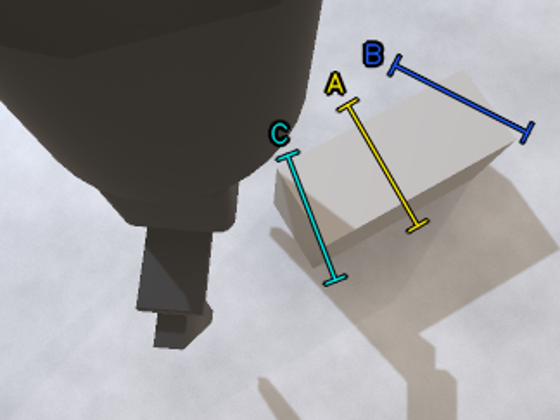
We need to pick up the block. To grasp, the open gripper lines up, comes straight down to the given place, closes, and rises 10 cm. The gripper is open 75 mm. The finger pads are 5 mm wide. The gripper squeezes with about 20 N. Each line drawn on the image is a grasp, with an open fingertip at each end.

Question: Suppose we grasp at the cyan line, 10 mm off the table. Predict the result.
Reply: It's held firmly, and lifts cleanly.
